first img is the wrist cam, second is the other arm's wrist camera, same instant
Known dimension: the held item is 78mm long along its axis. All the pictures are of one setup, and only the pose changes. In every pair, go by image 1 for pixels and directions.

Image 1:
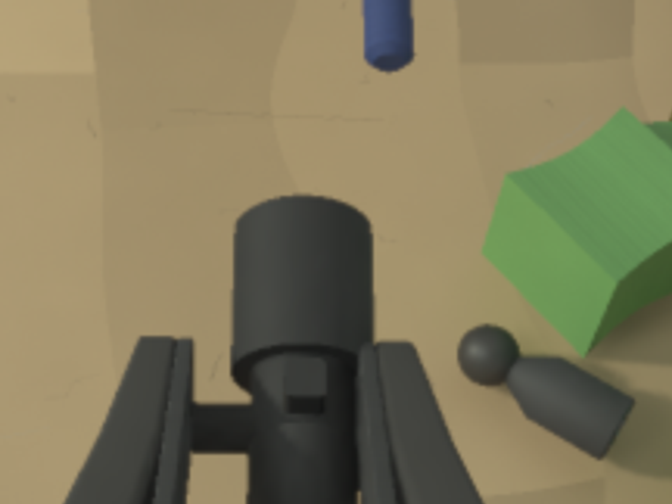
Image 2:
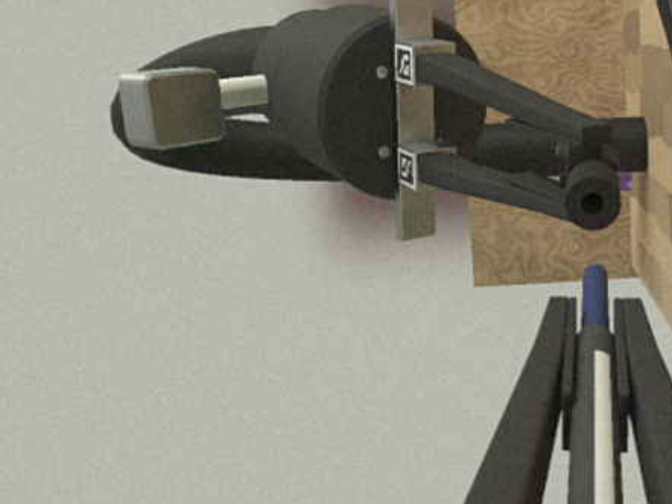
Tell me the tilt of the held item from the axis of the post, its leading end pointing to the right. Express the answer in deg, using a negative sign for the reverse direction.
0
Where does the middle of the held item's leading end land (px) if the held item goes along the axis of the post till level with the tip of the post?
[303, 56]
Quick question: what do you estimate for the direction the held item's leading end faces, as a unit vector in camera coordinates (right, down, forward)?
[0.06, -0.84, 0.54]

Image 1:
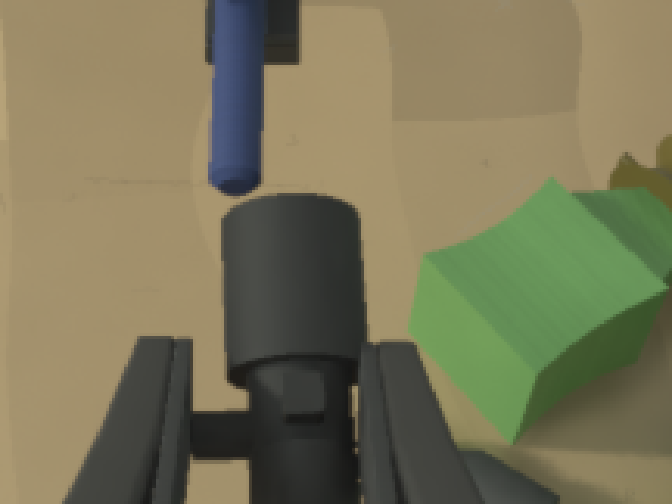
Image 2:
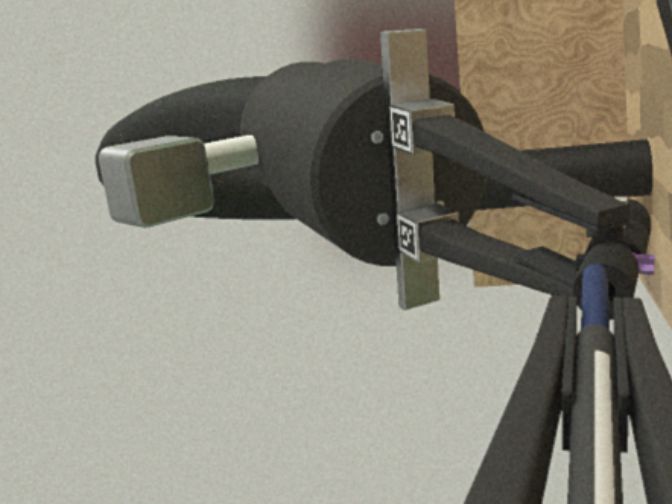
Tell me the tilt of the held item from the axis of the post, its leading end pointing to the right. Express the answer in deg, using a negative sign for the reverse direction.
-3
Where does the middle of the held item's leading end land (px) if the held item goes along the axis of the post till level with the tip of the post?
[290, 198]
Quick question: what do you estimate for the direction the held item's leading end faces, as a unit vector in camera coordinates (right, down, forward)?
[-0.01, -0.91, 0.42]
